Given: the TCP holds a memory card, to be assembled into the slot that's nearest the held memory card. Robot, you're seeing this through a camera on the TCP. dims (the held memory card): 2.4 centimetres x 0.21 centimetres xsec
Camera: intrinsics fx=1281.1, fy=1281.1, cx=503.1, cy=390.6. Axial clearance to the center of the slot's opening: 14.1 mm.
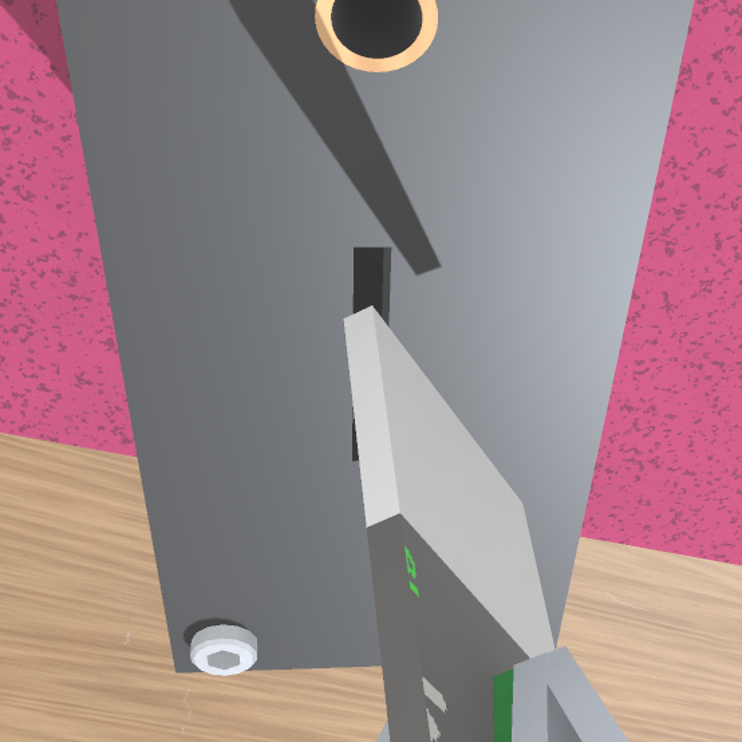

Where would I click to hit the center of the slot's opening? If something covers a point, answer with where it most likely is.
(370, 362)
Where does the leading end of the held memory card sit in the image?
(440, 417)
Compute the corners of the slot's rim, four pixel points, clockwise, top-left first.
(353, 246), (391, 247), (384, 460), (352, 461)
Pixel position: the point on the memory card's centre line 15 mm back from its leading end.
(470, 589)
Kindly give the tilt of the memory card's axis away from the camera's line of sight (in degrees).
46.9 deg
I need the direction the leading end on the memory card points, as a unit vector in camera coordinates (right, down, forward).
[-0.16, -0.71, 0.69]
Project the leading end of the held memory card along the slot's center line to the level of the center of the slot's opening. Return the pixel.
(430, 285)
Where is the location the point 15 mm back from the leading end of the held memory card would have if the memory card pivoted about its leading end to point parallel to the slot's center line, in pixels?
(455, 593)
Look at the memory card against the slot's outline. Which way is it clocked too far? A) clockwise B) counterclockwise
B
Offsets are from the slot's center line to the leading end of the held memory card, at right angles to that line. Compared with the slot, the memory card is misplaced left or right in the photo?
Right
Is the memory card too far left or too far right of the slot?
right
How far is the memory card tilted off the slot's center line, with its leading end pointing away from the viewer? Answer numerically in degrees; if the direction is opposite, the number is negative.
0.9
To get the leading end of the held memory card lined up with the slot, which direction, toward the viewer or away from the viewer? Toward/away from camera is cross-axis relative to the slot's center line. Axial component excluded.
away
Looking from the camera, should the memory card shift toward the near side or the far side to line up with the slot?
Far side
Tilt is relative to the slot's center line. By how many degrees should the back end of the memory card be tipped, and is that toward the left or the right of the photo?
3.8°, toward the left.
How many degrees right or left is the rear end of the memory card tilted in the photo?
3.8° right.
